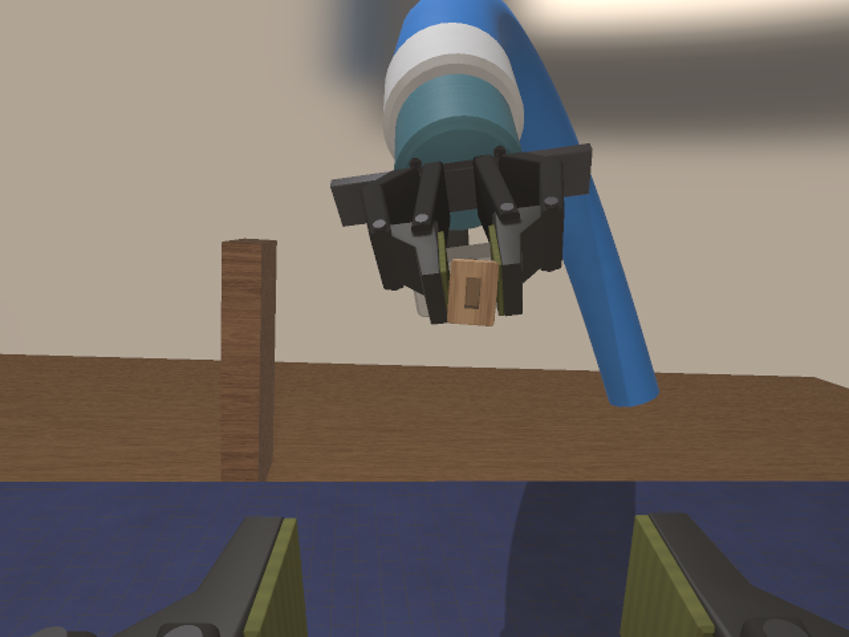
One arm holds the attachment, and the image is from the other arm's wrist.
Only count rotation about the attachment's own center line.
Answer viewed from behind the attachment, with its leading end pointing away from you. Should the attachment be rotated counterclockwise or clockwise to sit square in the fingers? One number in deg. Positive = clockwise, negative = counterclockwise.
11
